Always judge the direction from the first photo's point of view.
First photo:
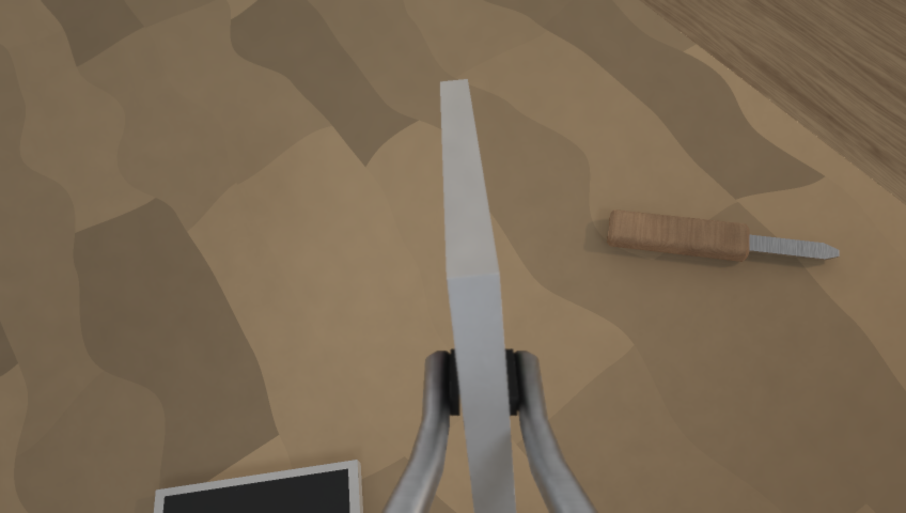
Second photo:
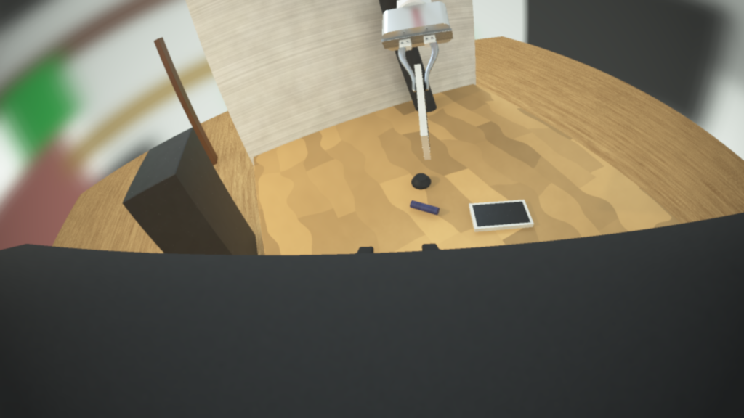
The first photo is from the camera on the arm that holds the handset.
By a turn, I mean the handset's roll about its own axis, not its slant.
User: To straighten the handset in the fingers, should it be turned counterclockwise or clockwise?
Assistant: clockwise
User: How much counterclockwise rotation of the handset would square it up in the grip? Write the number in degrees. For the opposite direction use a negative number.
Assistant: -5
